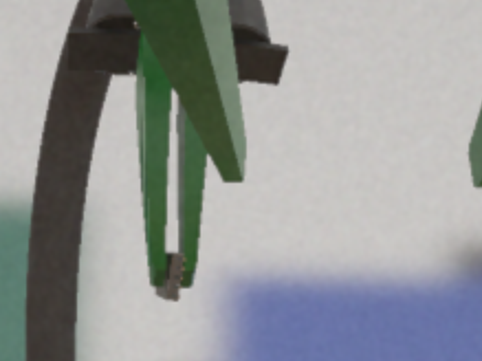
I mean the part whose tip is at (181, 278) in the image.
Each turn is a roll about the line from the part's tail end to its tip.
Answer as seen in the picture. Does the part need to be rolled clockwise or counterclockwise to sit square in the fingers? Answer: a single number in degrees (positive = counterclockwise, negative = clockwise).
5.7
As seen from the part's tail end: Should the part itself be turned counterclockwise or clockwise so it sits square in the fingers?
Clockwise
